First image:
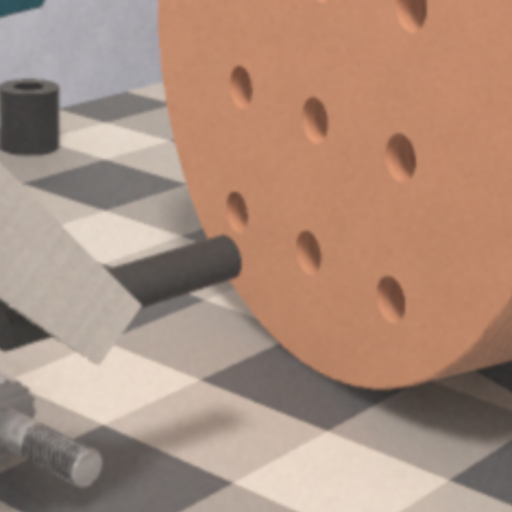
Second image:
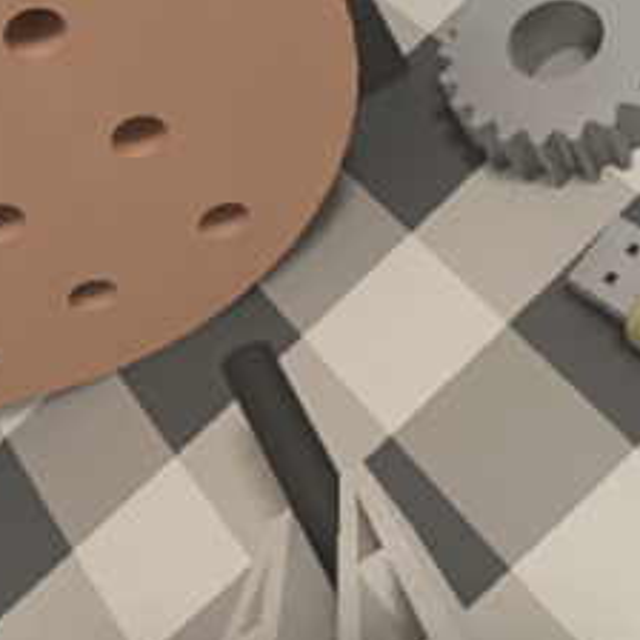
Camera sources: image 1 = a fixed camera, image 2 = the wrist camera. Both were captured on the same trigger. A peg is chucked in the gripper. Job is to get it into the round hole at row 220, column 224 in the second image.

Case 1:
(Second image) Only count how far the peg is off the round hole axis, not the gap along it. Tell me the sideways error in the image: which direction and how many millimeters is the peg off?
Left, 3 mm

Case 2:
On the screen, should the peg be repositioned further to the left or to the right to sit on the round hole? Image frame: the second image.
It should be repositioned further to the right.

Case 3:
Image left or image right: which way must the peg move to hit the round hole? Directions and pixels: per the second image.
Image right

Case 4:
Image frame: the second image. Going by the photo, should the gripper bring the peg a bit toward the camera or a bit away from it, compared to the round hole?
A bit away from the camera, 13 mm.

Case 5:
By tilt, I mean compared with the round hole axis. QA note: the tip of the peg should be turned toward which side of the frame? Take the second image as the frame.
Right
